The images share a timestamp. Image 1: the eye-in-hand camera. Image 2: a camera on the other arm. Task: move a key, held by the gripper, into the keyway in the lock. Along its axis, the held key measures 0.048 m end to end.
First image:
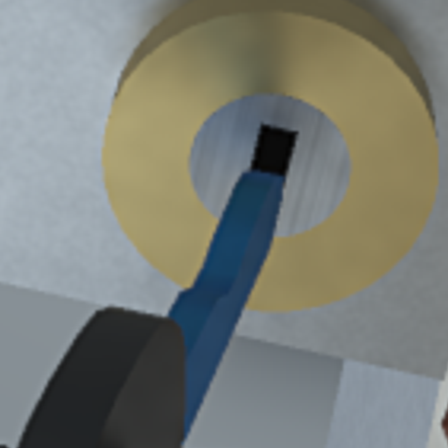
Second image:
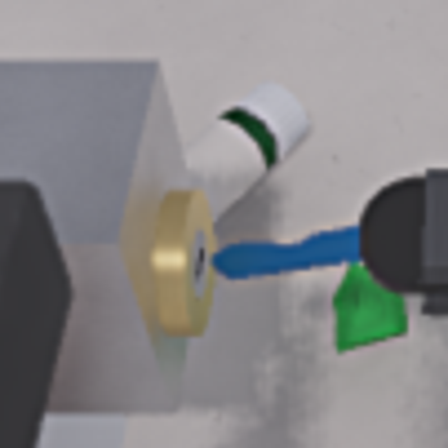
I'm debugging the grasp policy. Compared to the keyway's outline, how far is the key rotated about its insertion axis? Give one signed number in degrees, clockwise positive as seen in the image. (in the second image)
-9.5°

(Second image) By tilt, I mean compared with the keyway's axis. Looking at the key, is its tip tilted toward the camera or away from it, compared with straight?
away

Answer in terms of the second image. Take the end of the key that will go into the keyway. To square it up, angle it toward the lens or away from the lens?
Toward the lens

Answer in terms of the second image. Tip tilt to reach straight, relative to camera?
8.6° toward the camera.

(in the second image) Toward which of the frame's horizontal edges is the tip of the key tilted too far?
Toward the bottom edge
